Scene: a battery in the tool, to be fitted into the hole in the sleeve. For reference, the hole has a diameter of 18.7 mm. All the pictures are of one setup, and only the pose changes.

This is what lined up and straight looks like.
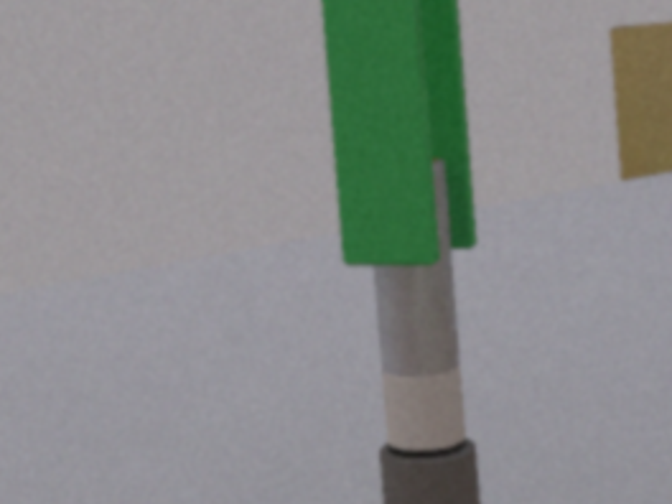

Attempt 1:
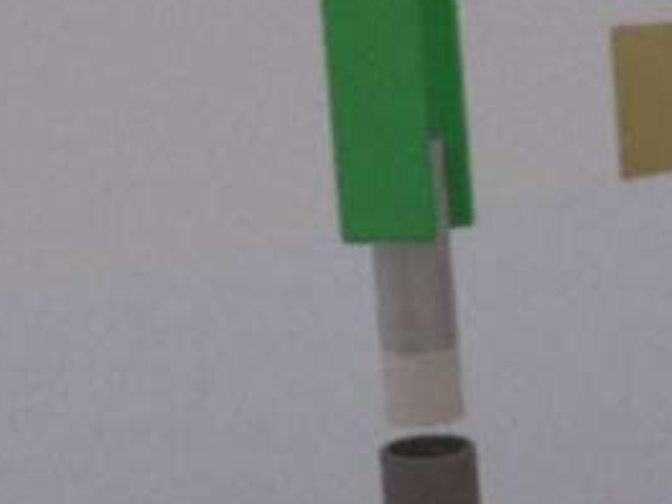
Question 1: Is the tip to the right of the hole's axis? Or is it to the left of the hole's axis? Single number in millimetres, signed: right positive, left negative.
0.1

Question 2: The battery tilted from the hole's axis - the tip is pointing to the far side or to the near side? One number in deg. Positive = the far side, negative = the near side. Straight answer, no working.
-0.1
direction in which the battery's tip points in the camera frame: [0.09, 1.00, 0.04]

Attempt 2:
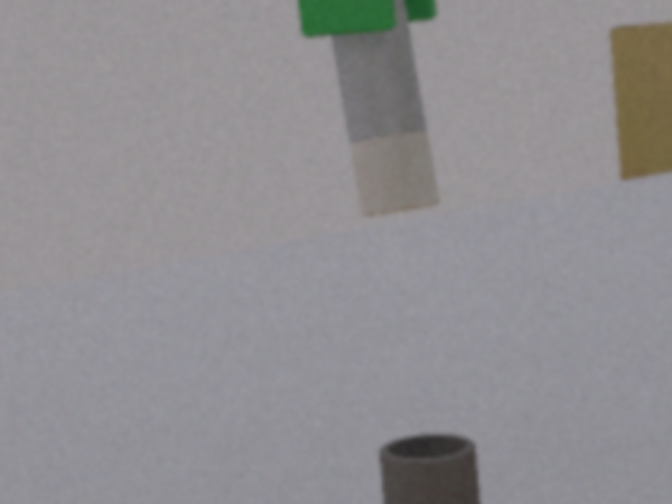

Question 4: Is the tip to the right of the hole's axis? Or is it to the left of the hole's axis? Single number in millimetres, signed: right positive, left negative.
-1.6

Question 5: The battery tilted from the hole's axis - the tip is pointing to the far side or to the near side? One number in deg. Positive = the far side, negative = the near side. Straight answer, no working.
-7.4
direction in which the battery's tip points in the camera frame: [0.17, 0.98, -0.09]
